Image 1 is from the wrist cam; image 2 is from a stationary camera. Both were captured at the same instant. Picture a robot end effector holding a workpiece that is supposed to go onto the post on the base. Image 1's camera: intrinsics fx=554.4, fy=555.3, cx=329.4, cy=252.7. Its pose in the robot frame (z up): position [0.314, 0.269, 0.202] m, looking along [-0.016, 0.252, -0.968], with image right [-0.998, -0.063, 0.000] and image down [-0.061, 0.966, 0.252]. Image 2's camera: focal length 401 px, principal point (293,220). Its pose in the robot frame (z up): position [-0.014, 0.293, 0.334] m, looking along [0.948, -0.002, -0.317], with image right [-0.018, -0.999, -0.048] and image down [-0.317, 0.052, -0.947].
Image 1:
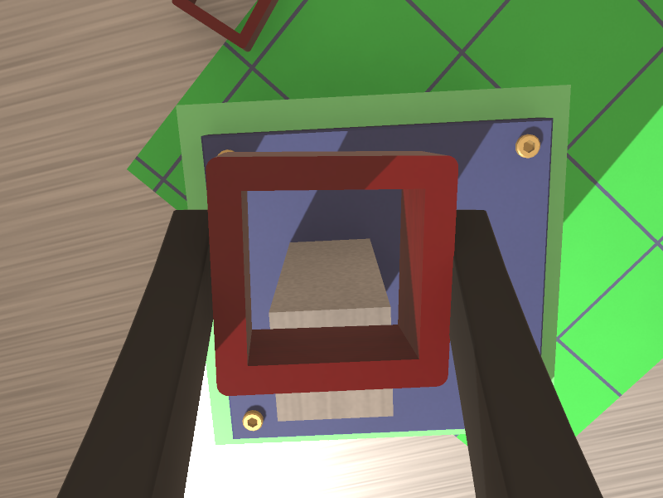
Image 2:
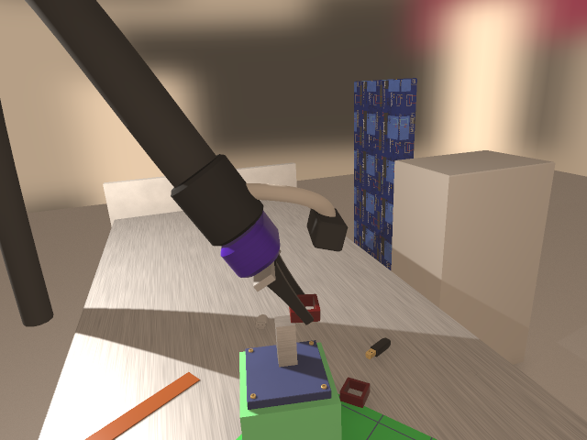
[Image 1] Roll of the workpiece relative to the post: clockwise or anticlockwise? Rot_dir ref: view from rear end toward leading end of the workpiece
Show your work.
Across its leading end, its midline runs from (221,258) to (426,253)
Matched to the post, that would run from (222,263) to (426,248)
So it's rolled about 3° clockwise
So: clockwise
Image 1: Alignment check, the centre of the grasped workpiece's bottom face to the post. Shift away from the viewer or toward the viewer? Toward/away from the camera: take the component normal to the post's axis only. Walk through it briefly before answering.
Image 1: leading end at (325,255), post at (332,365)
Image 2: leading end at (304,313), post at (284,320)
Let g be the gap along the axis, d the offset away from image 1's camera, and s the offset to the right in image 1
s ≈ -1.0 mm
In image 1 it looks -14.2 mm out along the axis: 0.44 g + 0.9 d + 0.01 s = -14.2
In image 2 it looks 5.5 mm out along the axis: 0.84 g - 0.01 d - 0.54 s = 5.5
Solving: g = 5.7 mm, d = -18.5 mm
So: away
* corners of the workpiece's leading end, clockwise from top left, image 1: (216,151), (429,150), (422,347), (226,355)
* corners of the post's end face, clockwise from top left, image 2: (274,316), (292,314), (295,325), (276,327)
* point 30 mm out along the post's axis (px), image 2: (282,292)
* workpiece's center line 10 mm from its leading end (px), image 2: (304,304)
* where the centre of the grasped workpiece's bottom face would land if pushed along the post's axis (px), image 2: (304,318)
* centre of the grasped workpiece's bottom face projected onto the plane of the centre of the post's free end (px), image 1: (325,245)
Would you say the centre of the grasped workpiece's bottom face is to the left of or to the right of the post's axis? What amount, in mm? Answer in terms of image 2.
18.4 mm right
